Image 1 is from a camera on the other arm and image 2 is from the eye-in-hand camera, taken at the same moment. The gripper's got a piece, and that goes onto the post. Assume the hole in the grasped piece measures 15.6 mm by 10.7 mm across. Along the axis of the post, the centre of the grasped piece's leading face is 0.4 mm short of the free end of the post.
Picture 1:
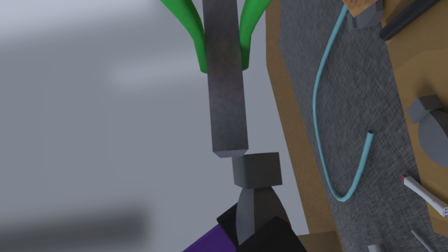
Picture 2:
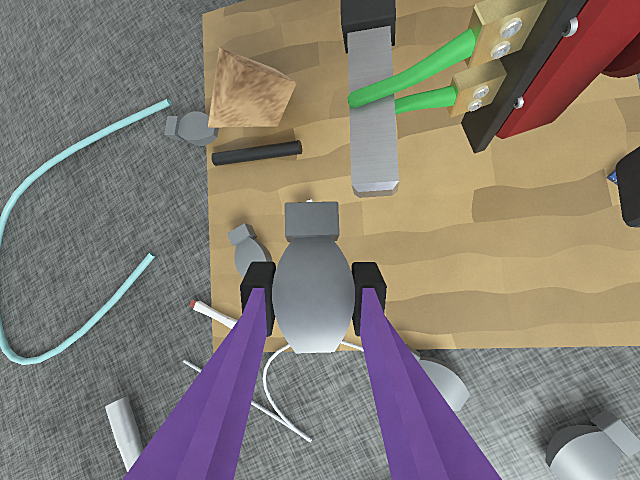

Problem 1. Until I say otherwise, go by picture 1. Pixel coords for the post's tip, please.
(231, 156)

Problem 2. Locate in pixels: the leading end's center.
(253, 154)

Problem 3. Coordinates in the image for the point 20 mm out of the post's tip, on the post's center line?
(235, 222)

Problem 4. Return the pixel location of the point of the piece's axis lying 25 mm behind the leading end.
(260, 217)

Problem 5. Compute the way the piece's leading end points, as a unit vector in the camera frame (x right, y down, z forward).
[-0.09, -0.99, 0.10]

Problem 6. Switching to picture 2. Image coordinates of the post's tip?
(375, 193)

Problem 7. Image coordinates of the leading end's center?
(311, 207)

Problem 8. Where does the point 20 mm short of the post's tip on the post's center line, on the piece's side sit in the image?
(377, 252)

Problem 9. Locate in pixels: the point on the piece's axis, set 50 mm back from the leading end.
(314, 344)

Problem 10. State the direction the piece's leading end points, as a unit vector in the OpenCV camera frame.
[-0.03, -0.99, 0.17]

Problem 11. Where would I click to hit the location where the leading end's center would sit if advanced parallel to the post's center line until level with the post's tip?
(311, 206)

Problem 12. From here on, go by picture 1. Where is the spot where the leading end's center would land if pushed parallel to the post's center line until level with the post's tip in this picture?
(253, 153)

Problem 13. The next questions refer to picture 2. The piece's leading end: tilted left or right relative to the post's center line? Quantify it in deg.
Left, 1°

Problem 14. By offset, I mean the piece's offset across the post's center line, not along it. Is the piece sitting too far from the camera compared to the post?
Yes

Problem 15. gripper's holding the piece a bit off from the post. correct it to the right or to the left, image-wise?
to the right

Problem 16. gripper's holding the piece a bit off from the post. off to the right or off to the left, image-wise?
to the left

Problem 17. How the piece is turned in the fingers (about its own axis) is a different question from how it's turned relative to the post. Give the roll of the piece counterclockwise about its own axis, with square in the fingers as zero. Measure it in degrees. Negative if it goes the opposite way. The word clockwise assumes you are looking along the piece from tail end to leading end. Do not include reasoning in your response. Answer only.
0

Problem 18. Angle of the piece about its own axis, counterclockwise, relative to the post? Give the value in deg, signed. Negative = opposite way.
-13

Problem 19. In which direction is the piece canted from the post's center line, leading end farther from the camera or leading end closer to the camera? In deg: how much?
Closer, 1°

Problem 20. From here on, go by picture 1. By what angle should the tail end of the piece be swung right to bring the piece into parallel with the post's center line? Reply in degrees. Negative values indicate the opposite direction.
-1
